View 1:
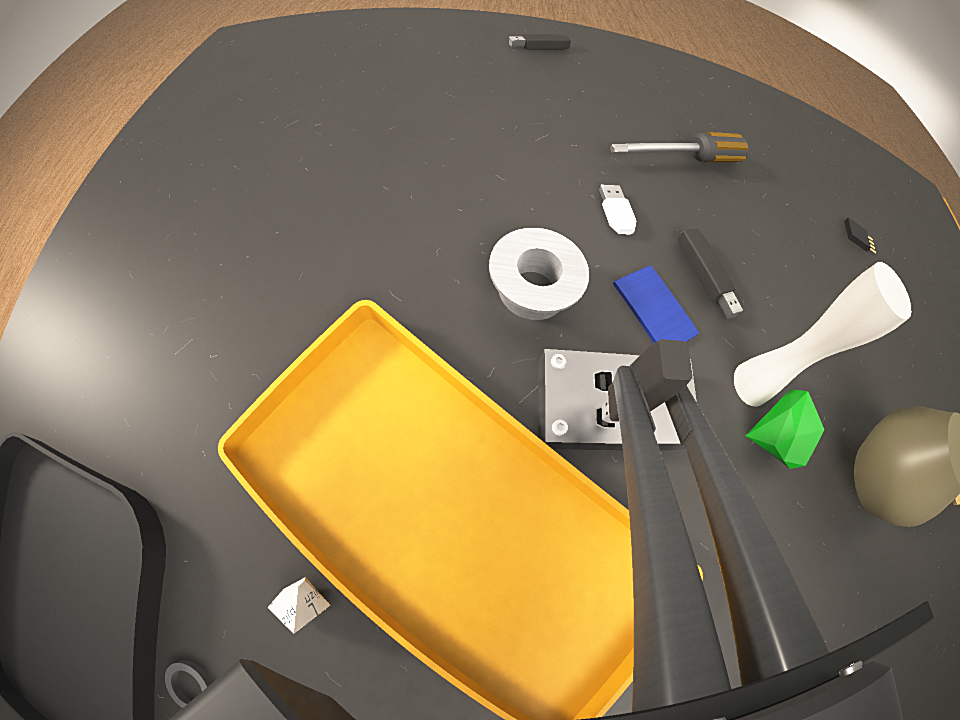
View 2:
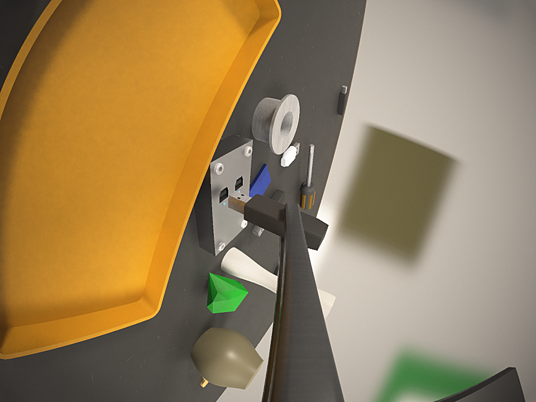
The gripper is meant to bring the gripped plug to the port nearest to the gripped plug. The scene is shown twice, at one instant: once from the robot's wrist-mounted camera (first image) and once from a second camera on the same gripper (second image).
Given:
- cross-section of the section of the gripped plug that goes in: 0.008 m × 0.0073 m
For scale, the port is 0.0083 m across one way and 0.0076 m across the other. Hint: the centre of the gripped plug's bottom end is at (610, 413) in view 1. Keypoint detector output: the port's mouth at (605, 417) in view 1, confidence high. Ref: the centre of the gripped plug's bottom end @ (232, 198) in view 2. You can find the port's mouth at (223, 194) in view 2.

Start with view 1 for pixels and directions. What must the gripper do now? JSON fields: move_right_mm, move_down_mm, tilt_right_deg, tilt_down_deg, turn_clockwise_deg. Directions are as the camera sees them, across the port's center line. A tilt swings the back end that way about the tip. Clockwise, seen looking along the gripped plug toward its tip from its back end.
{"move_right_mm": -0.1, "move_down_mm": 0.0, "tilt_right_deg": 0, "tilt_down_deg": 0, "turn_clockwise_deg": 0}
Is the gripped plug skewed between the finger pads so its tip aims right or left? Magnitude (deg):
0 degrees
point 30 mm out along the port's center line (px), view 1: (635, 393)
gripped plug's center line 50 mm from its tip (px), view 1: (670, 364)
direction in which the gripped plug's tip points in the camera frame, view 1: [-0.06, 0.38, 0.92]
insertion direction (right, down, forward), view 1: [-0.06, 0.38, 0.92]
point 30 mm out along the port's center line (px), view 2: (270, 215)
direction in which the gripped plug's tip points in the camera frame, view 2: [-0.87, -0.36, 0.34]
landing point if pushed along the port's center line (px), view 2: (223, 194)
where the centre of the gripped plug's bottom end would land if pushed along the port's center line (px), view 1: (605, 417)
